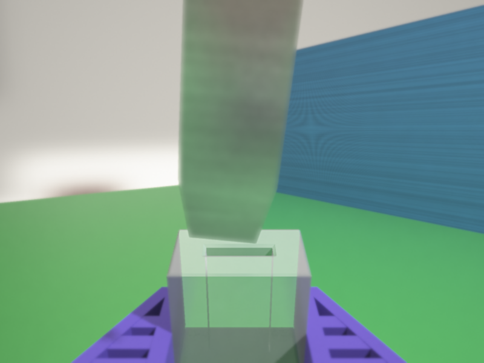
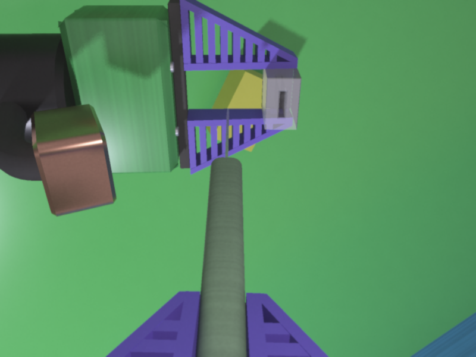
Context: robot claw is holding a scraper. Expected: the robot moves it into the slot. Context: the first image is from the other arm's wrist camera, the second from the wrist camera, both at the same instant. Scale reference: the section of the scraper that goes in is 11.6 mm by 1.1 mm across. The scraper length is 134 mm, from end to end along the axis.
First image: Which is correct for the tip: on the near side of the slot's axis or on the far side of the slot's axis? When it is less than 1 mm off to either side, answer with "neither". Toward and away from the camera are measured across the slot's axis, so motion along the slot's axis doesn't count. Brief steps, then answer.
The first image: tip at (222, 238), slot at (239, 249)
The second image: tip at (227, 116), slot at (282, 105)
Let g be the gap along the axis, d the offset away from the first image's camera, and s the offset to the right in the first image
s ≈ -2.5 mm
In the first image it looks 1.3 mm out along the axis: 0.83 g + 0.56 d + 0.01 s = 1.3
In the second image it looks -24.9 mm across the axis (right is positive): 0.96 d - 0.27 s = -24.9
Solving: g = 19.6 mm, d = -26.6 mm
So: Near side
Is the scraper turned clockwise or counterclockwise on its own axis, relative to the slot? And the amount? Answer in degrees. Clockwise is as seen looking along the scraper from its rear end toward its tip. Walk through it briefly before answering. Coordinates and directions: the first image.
Across its tip, its midline runs from (189, 235) to (255, 242)
Matched to the slot, that would run from (189, 236) to (255, 241)
So it's rolled about 2° clockwise
So: 2° clockwise
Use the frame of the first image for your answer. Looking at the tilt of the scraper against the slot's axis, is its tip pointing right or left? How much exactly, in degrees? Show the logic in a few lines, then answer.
Tip at (222, 238)
20 mm back along its center line: (236, 79)
If it were straight, that would be at (219, 79)
The difference has a component of 16.8 px right
At about 9.37 px/mm, that's 16.8 / 9.37 = 1.8 mm
Its rear end leans asin(1.8 / 20) = 5° that way, so its tip points left
So: 5° left
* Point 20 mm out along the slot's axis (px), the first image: (239, 158)
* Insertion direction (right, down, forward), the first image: [0.00, 0.91, 0.41]
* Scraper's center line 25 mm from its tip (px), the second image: (226, 146)
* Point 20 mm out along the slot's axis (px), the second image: (286, 121)
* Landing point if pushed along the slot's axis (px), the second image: (228, 100)
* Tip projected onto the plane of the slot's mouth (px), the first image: (225, 353)
